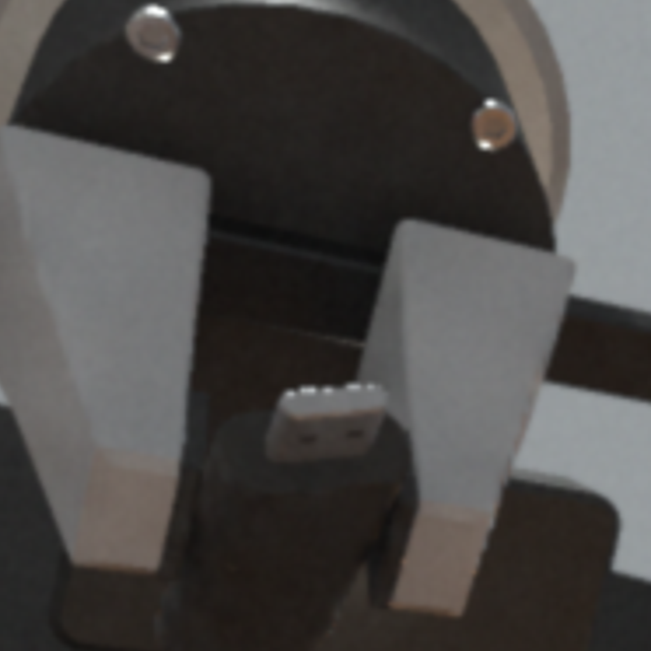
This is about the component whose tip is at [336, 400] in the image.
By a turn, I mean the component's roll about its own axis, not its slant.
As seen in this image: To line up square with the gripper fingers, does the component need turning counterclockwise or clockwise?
Clockwise
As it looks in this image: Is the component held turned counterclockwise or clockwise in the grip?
Counterclockwise
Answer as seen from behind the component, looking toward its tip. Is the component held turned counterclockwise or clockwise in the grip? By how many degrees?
19° clockwise
